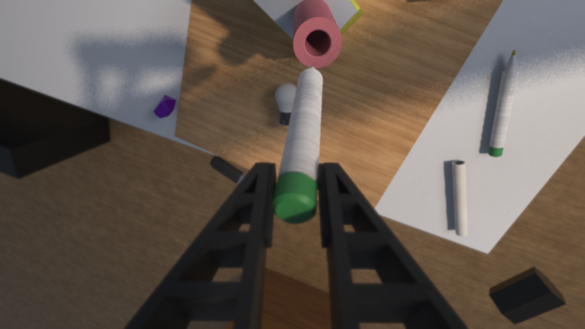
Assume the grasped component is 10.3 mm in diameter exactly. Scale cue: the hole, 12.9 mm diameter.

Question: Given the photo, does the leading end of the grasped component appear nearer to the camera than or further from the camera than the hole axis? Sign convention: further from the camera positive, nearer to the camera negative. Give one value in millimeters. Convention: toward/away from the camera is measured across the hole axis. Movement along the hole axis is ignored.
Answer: 3.6
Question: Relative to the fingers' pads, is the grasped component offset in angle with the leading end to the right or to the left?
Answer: Right
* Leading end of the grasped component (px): (312, 66)
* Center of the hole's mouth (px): (317, 44)
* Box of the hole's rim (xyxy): [305, 30, 330, 56]
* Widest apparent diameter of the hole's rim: 27 px
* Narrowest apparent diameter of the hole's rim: 25 px
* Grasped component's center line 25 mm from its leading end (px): (309, 89)
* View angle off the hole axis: 17°
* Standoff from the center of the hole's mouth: 18.8 mm
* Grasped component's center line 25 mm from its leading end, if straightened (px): (315, 89)
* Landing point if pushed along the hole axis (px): (310, 53)
